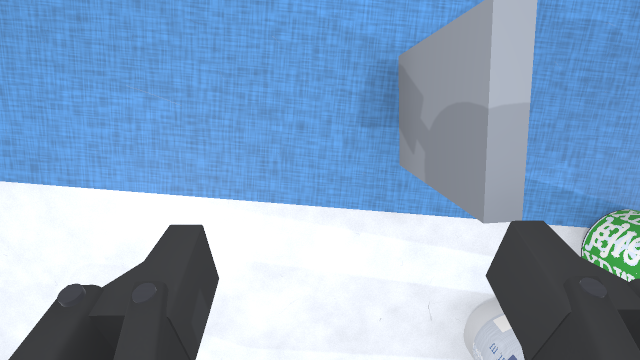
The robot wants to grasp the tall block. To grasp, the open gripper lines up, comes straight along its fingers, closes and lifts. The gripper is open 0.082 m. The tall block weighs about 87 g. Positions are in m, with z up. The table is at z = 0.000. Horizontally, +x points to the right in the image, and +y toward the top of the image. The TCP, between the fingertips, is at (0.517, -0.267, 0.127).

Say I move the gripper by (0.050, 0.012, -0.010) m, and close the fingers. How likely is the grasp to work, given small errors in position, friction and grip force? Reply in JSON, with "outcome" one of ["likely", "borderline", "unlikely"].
{"outcome": "borderline"}

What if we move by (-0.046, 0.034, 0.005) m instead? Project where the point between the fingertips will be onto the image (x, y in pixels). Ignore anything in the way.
(174, 134)

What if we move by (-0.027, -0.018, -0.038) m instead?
(278, 253)

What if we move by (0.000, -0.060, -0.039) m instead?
(342, 341)

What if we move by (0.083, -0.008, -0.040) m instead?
(545, 229)
